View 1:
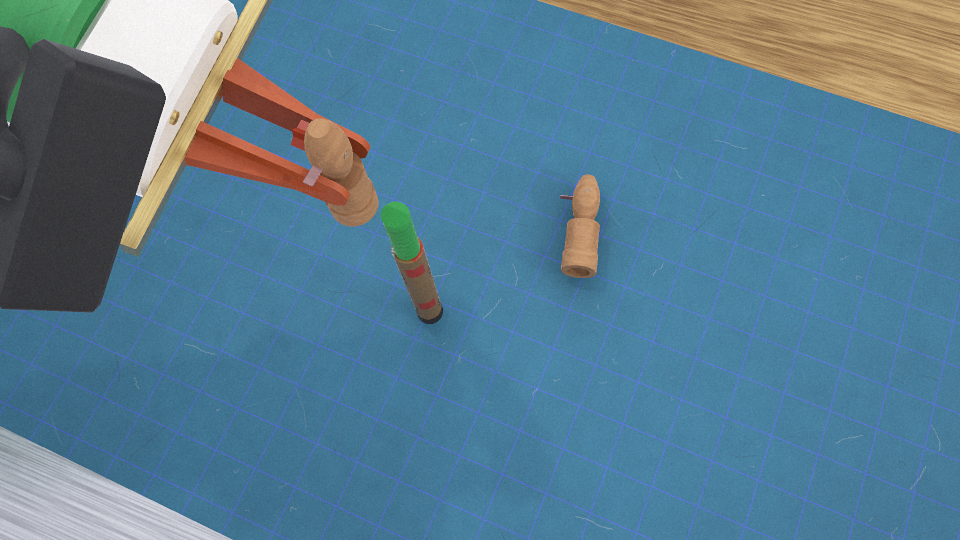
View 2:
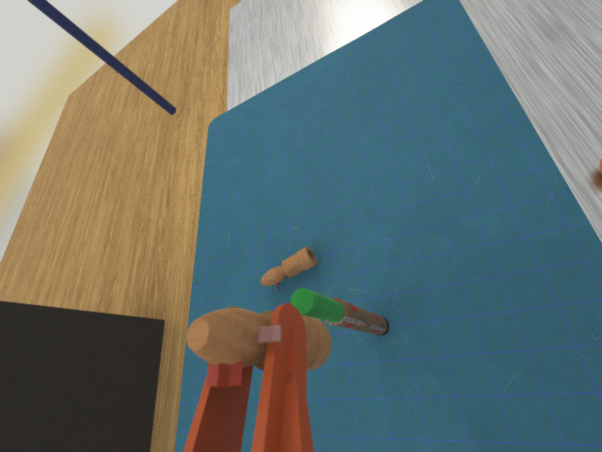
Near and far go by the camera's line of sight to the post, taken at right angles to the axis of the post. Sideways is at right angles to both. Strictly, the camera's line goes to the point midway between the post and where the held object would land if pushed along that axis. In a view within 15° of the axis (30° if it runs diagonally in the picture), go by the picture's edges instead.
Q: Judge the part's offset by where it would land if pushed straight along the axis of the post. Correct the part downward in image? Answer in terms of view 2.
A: No
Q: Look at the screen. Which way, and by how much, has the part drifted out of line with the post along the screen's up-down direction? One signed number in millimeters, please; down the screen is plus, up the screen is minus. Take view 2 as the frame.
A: +16 mm
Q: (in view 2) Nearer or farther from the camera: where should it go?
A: farther
